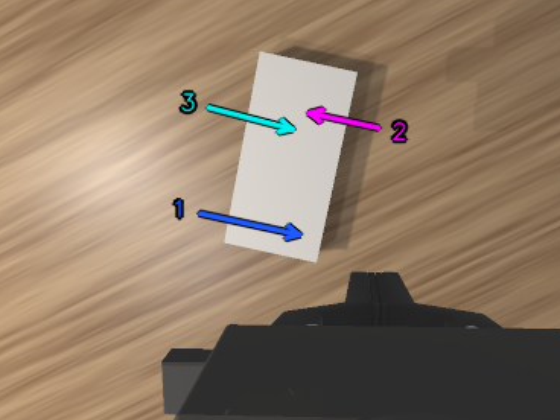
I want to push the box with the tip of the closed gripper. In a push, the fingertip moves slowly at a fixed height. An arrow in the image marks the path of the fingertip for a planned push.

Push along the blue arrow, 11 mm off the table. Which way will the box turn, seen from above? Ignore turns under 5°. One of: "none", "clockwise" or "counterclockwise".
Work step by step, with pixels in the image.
The push goes from (200, 213) to (299, 234).
In the image, it goes mostly right.
The center of mass is at (291, 157).
The push's line passes below the center of mass.
Pushing right, below the center of mass, turns it counterclockwise.
Answer: counterclockwise
